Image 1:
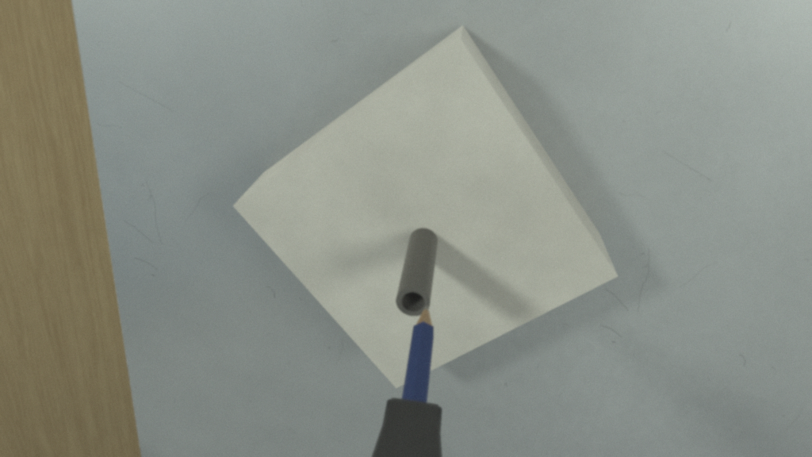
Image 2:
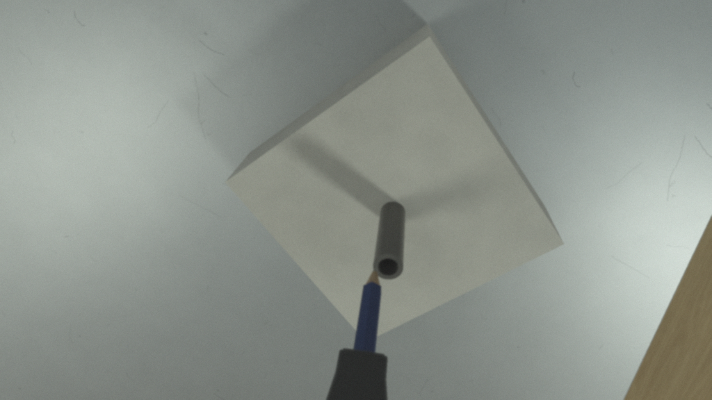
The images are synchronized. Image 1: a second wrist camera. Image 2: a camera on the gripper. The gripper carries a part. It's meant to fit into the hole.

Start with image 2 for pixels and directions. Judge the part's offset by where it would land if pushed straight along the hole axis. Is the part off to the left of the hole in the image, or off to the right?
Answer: It's off to the left.
